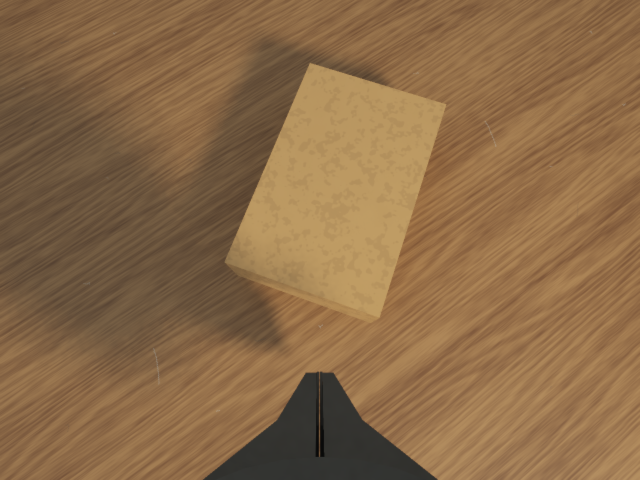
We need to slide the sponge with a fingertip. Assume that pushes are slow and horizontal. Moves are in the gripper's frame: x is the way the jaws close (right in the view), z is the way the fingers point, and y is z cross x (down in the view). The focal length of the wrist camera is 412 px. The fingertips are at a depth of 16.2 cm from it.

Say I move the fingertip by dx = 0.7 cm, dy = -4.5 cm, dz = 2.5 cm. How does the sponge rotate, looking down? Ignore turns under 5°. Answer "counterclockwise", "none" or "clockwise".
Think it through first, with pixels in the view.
The push goes from (319, 388) to (335, 261).
In the view, it goes mostly up.
The center of mass is at (340, 191). Projected to the push's height, it's at (340, 184).
The push's line passes through the center of mass.
Pushing up, through the center of mass, slides it with almost no turn.
Answer: none

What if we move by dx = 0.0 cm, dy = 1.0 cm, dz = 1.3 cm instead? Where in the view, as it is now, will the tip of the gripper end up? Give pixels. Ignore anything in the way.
(319, 391)

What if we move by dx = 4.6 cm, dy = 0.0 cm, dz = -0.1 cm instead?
(436, 389)

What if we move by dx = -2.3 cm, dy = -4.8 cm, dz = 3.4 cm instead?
(268, 248)

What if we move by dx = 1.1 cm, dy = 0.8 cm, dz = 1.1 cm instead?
(346, 391)

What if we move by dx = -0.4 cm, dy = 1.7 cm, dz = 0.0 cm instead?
(310, 425)

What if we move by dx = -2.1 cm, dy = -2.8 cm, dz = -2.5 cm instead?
(252, 358)

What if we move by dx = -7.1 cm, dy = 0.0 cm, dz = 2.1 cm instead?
(159, 361)
